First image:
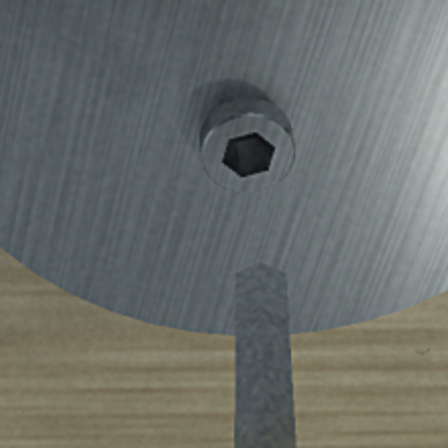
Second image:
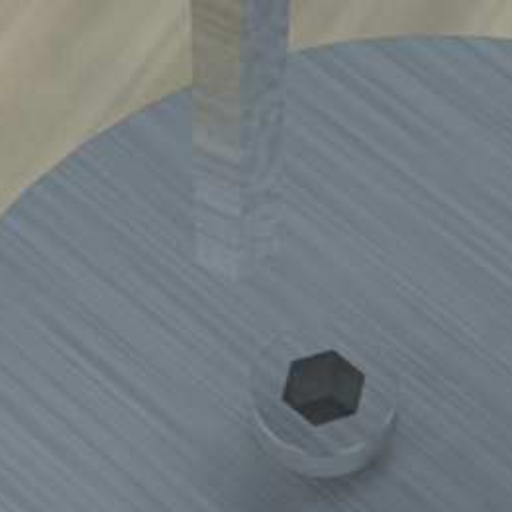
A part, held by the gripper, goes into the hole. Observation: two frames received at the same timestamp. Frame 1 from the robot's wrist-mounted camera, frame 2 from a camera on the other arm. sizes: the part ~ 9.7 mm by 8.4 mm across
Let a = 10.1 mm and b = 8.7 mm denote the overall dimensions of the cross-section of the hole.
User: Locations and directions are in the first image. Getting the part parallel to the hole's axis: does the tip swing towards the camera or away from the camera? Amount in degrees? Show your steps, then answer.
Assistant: Tip at (260, 283)
30 mm back along its center line: (264, 422)
If it were straight, that would be at (280, 423)
The difference has a component of 3.4 px towards the camera
At about 5.08 px/mm, that's 3.4 / 5.08 = 0.7 mm
Its back end leans asin(0.7 / 30) = 1° that way, so its tip points away from the camera
Final answer: Towards, 1 deg
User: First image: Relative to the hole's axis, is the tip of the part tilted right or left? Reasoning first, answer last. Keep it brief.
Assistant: Tip at (260, 283)
30 mm back along its center line: (264, 422)
If it were straight, that would be at (280, 423)
The difference has a component of 15.7 px left
At about 7.06 px/mm, that's 15.7 / 7.06 = 2.2 mm
Its back end leans asin(2.2 / 30) = 4° that way, so its tip points right
Final answer: Right
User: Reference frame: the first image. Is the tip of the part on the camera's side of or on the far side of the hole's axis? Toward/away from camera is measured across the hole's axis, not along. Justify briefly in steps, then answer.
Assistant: The first image: tip at (260, 283), hole at (248, 155)
The second image: tip at (236, 247), hole at (323, 387)
Let g be the gap along the axis, d the offset away from the first image's camera, and s the offset to the right in the first image
s ≈ -1.2 mm
In the first image it looks 21.1 mm out along the axis: 0.56 g + 0.83 d = 21.1
In the second image it looks -9.1 mm across the axis (right is positive): -0.94 d - 0.34 s = -9.1
Solving: g = 22.7 mm, d = 10.1 mm
Final answer: Far side
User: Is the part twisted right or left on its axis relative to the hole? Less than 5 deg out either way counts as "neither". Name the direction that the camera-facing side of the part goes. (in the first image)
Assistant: Left
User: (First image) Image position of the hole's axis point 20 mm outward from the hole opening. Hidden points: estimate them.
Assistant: (259, 223)
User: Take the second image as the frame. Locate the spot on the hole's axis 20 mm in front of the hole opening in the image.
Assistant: (324, 299)
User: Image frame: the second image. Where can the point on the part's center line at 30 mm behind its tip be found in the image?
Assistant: (238, 53)
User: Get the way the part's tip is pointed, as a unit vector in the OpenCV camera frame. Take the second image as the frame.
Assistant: [-0.04, 0.43, 0.90]
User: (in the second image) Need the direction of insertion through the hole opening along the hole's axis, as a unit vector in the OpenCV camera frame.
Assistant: [0.01, 0.37, 0.93]
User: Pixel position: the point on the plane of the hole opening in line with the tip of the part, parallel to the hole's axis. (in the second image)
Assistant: (244, 351)
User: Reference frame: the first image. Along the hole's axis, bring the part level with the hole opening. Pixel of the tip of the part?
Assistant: (248, 201)
